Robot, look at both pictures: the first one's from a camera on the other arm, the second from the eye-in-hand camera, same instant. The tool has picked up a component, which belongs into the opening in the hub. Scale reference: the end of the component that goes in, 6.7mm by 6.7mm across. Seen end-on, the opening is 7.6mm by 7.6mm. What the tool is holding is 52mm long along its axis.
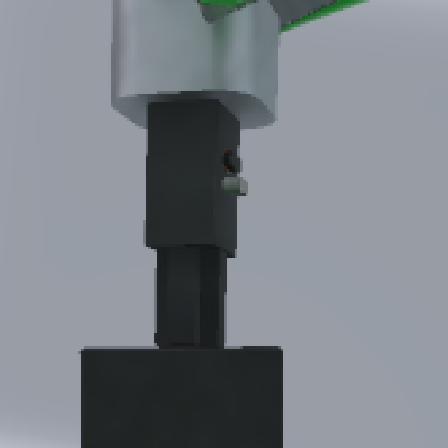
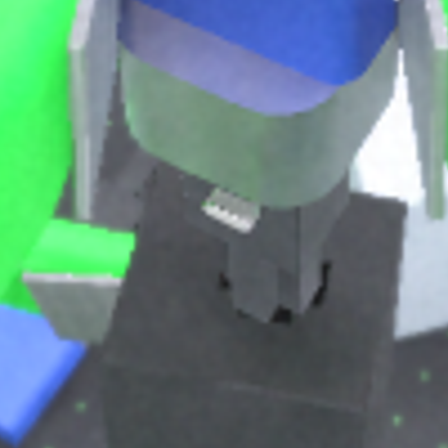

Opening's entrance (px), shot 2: (275, 274)
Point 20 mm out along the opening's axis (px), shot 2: (277, 114)
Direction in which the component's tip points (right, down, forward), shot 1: [-0.02, 1.00, 0.07]
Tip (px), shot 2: (271, 283)
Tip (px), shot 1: (189, 346)
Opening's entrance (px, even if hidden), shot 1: (175, 356)
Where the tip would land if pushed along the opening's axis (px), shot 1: (189, 356)
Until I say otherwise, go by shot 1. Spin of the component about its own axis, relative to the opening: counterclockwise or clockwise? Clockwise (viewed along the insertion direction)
Clockwise
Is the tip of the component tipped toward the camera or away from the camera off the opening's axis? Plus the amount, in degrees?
Away, 1.5°
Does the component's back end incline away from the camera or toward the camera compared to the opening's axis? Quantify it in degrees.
Toward, 1.5°
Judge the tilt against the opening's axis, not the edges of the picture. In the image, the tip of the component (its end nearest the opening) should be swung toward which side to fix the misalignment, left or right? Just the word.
right
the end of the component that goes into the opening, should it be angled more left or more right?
right
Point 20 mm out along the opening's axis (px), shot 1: (174, 160)
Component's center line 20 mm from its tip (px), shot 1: (194, 150)
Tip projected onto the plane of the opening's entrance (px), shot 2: (271, 290)
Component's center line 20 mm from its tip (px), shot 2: (264, 127)
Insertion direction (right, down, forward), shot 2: [0.01, 0.66, 0.75]
